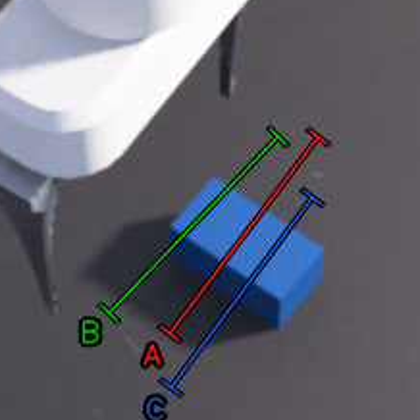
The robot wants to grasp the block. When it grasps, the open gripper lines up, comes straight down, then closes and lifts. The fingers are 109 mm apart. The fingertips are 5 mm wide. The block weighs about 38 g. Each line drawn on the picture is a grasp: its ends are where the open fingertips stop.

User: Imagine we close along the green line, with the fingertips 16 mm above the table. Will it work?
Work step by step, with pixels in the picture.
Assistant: Open fingertips: [109, 313] and [278, 136]
Way in: clear.
The fingers overlap it by 10 mm from their tips.
Width at the pads: 29 mm
Once gripped, the pads press on it about 5° from head-on.
Weight: about 38 g
Center of mass: [246, 252], 24 mm horizontally from the middle of where it's gripped
The pads can hold that.
Answer: Yes.
